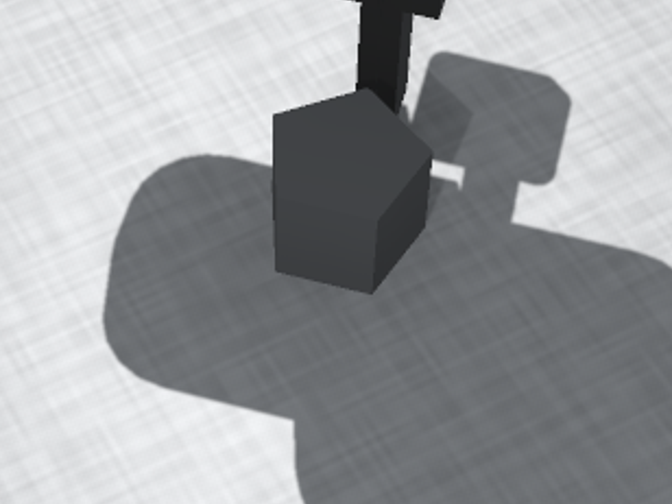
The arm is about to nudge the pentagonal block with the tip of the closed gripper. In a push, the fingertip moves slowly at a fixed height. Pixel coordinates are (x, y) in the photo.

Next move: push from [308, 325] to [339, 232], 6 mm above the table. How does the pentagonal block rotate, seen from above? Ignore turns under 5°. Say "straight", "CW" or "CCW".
straight
